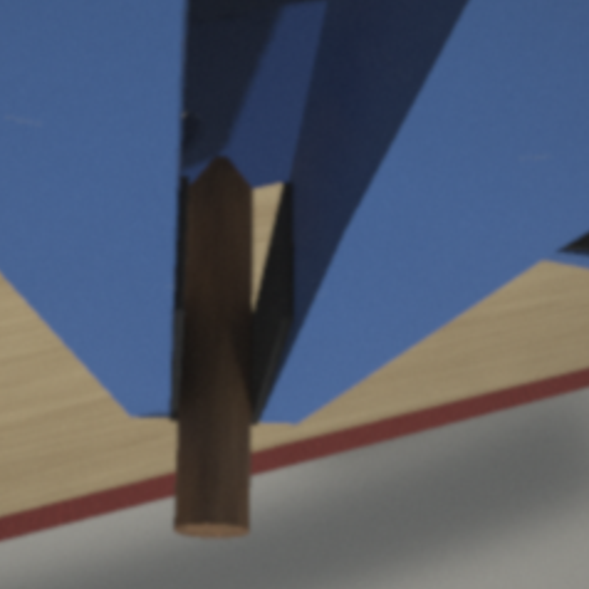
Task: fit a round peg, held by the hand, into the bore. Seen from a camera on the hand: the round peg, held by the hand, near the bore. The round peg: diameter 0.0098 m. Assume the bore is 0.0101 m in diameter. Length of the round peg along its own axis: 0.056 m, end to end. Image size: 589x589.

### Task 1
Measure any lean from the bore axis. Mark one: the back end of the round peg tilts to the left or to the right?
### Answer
left
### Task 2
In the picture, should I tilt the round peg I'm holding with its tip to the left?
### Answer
Yes
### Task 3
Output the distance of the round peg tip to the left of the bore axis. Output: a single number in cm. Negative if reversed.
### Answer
-0.6
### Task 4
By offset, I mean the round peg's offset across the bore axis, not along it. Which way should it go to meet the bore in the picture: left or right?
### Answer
Left
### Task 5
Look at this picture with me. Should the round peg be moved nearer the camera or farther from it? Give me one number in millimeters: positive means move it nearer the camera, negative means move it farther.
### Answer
+4 mm
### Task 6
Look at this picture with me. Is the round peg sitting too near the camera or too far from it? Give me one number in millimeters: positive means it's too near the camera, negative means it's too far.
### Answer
-4 mm
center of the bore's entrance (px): (168,136)
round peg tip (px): (221,160)
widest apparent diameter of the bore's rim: 68 px
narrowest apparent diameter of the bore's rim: 38 px
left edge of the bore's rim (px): (136,148)
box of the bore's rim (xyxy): [135, 114, 201, 157]
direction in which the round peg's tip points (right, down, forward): [0.02, -0.97, 0.24]
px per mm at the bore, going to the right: 6.8
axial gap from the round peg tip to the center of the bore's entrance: 0.4 cm
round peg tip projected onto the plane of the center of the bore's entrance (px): (212,137)
